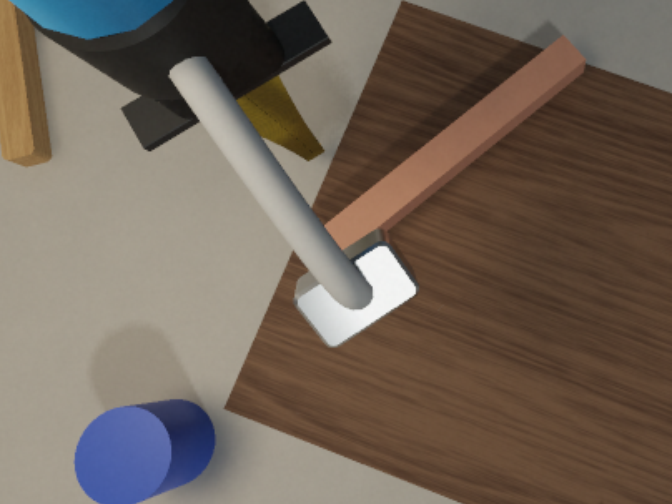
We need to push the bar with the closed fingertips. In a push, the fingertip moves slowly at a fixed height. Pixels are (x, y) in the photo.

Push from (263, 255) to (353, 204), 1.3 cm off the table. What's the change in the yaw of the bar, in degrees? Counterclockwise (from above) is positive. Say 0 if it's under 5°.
0

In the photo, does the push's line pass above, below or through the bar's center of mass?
Through it

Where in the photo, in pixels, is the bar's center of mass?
(458, 146)
